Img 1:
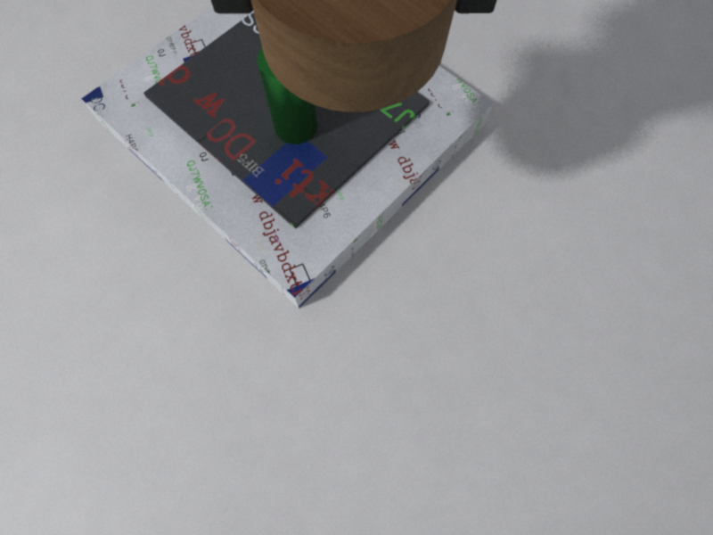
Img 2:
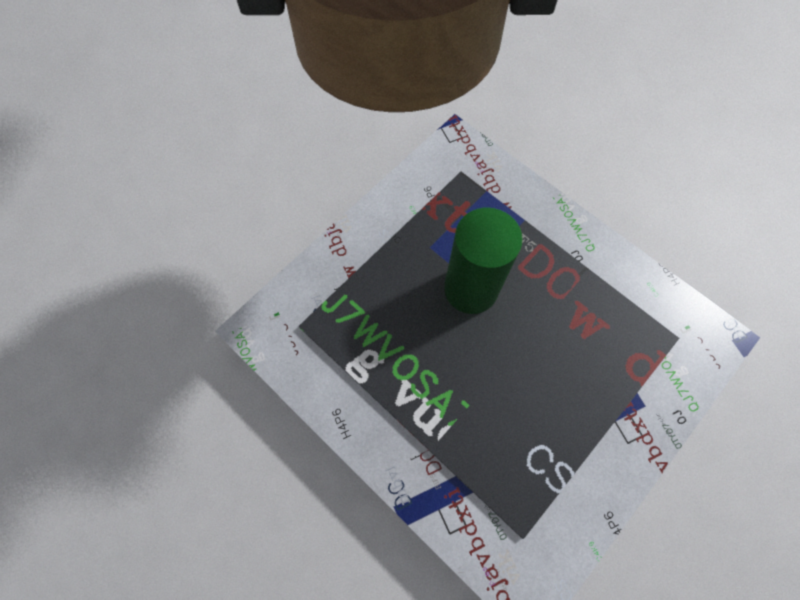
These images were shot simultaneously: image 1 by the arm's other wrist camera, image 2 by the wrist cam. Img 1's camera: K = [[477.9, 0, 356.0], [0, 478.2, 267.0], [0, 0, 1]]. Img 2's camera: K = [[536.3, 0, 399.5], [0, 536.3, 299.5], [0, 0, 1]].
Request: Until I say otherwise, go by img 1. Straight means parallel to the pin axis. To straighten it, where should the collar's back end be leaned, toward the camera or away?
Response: It should be leaned away from the camera.
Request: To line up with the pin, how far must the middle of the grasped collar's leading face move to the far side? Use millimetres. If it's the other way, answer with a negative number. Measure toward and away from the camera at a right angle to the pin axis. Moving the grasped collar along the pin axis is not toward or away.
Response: +27.9
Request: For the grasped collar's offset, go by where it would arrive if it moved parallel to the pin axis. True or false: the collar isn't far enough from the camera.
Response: True
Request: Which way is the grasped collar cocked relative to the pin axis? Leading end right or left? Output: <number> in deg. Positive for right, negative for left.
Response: 0.0
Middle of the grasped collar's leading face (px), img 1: x=353, y=34
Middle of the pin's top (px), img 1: x=283, y=58
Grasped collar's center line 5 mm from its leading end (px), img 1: x=353, y=15
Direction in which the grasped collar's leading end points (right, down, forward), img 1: [-0.01, 0.31, 0.95]
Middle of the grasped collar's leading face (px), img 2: x=397, y=34
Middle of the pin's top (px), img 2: x=488, y=236
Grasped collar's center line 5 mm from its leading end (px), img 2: x=397, y=10
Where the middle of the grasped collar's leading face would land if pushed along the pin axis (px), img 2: x=397, y=143
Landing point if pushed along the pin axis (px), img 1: x=354, y=131
